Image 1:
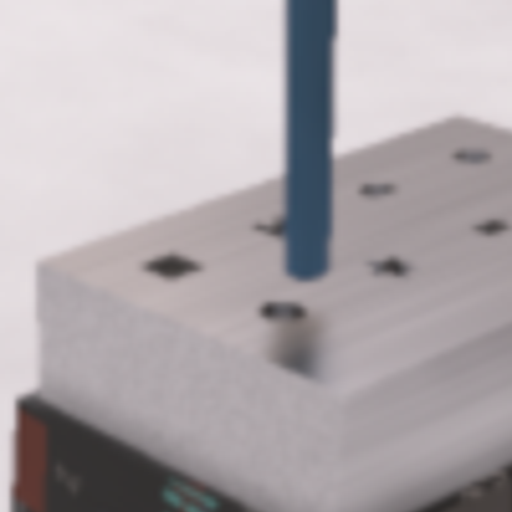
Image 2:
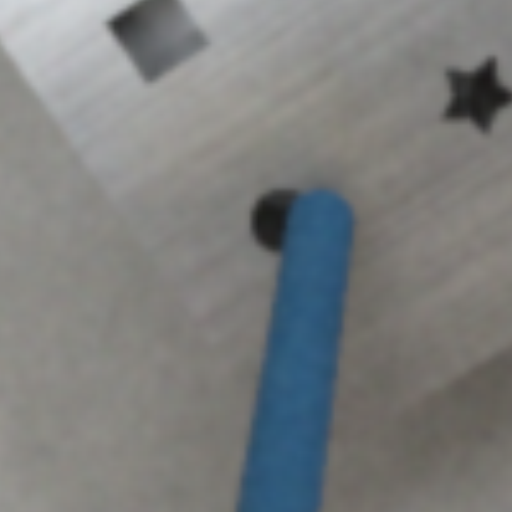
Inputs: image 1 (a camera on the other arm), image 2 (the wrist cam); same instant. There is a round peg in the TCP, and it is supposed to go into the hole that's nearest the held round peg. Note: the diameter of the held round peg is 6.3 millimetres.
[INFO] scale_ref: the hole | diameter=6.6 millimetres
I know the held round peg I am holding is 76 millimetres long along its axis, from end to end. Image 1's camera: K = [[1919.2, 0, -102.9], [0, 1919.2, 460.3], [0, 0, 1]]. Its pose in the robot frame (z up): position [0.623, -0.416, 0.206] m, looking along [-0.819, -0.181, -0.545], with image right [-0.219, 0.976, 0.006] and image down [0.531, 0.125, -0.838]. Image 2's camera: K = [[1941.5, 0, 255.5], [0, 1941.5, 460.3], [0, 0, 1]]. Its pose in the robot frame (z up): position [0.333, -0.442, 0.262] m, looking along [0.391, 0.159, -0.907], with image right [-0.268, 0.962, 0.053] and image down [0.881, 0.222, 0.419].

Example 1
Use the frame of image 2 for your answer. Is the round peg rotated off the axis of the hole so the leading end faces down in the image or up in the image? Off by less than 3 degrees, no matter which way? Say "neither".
Up

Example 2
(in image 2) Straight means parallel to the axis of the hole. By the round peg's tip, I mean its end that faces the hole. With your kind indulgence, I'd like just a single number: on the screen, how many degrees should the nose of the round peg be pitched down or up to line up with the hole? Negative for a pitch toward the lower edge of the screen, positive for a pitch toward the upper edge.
-15°

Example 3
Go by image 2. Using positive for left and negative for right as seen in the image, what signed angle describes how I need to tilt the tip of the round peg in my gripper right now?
5°

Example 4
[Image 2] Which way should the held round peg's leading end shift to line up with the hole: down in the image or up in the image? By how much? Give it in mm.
Down, 1.5 mm

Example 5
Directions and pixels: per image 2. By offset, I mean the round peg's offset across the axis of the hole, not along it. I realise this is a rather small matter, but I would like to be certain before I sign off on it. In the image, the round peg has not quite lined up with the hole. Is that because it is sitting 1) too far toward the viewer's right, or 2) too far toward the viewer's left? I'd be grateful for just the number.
1

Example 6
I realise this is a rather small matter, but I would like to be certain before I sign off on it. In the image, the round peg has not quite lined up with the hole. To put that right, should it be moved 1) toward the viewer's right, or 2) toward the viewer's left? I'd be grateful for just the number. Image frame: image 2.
2
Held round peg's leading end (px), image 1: (306, 266)
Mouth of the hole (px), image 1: (282, 311)
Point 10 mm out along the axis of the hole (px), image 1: (285, 243)
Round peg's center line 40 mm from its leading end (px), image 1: (310, 8)
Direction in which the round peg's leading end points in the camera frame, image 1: [0.13, 0.72, 0.68]
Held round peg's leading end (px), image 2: (321, 219)
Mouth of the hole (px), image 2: (283, 221)
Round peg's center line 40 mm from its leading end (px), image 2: (285, 460)
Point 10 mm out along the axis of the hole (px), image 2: (284, 245)
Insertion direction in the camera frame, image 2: [0.00, -0.34, 0.94]
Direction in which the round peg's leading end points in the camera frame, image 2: [0.10, -0.57, 0.82]
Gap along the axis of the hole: 5.7 mm
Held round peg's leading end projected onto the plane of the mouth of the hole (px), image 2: (319, 206)
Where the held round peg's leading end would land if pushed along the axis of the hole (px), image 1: (304, 305)

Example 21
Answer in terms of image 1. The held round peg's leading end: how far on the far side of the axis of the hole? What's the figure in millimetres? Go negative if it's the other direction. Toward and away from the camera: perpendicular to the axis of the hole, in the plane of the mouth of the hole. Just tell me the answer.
2.3

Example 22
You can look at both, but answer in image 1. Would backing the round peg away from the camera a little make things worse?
Yes

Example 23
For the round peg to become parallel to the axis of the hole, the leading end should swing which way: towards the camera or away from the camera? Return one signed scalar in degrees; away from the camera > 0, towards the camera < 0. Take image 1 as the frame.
-16

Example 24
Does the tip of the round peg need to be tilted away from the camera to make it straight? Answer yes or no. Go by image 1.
no
